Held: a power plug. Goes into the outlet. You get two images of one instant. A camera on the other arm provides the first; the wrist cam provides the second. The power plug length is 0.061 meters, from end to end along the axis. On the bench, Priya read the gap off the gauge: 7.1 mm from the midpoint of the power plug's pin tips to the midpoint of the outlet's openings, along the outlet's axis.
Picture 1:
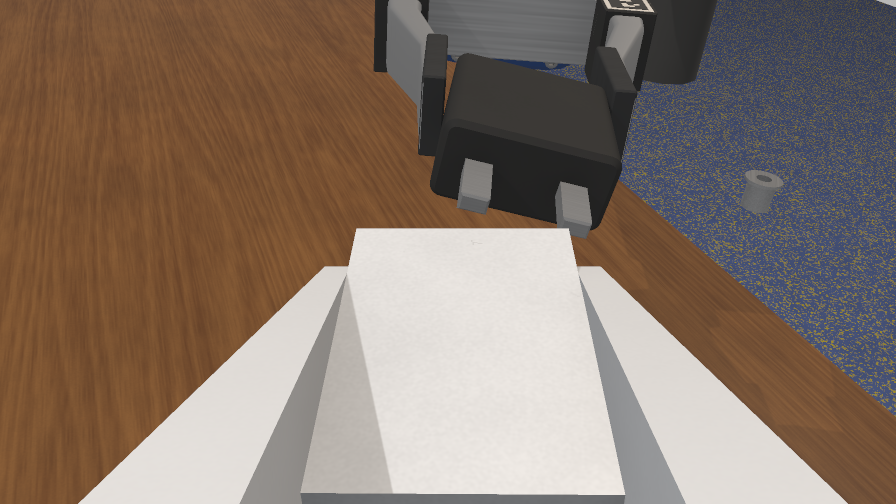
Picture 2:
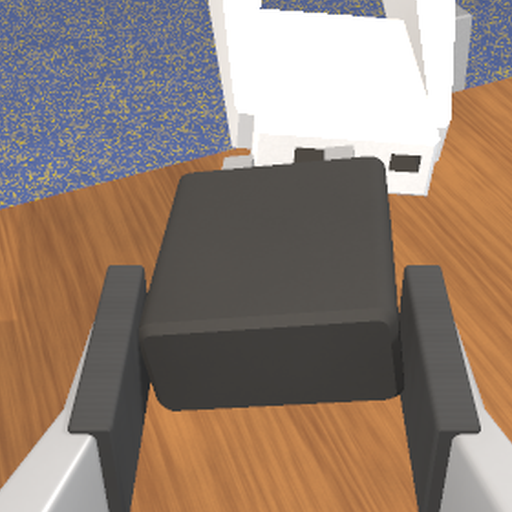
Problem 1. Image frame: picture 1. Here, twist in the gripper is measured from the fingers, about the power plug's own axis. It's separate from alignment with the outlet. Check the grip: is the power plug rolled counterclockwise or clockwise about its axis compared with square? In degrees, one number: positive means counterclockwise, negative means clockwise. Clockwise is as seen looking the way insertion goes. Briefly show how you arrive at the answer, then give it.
Across its tip, its midline runs from [458, 201] to [589, 232]
Square in the fingers, that would run from [457, 210] to [591, 224]
So it's rolled about 9° counterclockwise
So: 9
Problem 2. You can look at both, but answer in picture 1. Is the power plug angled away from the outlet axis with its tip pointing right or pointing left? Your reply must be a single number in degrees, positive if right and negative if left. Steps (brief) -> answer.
Tip at [524, 217]
50 mm back along its center line: [524, 118]
If it were straight, that would be at [511, 117]
The difference has a component of 12.4 px right
At about 3.82 px/mm, that's 12.4 / 3.82 = 3.2 mm
Its tail end leans asin(3.2 / 50) = 4° that way, so its tip points left
So: -4
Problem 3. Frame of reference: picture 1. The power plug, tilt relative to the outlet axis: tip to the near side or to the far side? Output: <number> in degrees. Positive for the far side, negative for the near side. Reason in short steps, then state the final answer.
Tip at [524, 217]
50 mm back along its center line: [524, 118]
If it were straight, that would be at [511, 117]
The difference has a component of 1.0 px to the far side
At about 3.52 px/mm, that's 1.0 / 3.52 = 0.3 mm
Its tail end leans asin(0.3 / 50) = 0° that way
So: 0
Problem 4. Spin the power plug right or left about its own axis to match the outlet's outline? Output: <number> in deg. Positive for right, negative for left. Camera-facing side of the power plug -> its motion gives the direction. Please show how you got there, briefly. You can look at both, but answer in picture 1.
Across its tip, its midline runs from [458, 201] to [589, 232]
Matched to the outlet, that would run from [456, 214] to [592, 219]
So it's rolled about 14° right
So: -14
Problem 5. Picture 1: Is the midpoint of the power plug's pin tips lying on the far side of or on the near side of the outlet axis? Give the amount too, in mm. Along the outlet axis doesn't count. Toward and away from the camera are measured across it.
near side, 3.2 mm
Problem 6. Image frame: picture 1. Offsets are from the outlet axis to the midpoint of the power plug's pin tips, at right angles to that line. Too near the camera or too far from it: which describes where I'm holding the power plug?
Too near the camera.
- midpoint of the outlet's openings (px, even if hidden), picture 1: [447, 252]
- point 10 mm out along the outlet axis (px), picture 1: [448, 226]
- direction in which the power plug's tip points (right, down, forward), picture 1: [-0.08, 0.56, -0.83]
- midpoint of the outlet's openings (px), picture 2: [357, 160]
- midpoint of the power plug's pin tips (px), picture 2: [289, 157]
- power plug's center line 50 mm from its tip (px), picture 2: [275, 320]
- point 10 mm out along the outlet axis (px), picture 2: [361, 185]
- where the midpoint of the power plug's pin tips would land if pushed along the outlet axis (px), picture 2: [289, 140]
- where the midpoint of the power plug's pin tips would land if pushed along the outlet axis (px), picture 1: [526, 235]
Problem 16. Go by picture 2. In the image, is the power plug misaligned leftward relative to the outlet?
Yes
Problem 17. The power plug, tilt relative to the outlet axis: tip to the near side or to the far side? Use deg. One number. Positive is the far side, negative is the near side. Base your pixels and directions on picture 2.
1
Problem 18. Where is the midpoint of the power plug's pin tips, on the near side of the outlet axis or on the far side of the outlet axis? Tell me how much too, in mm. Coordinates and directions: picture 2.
near side, 7.1 mm
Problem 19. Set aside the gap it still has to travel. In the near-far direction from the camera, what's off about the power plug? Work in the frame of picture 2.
It's too near the camera.
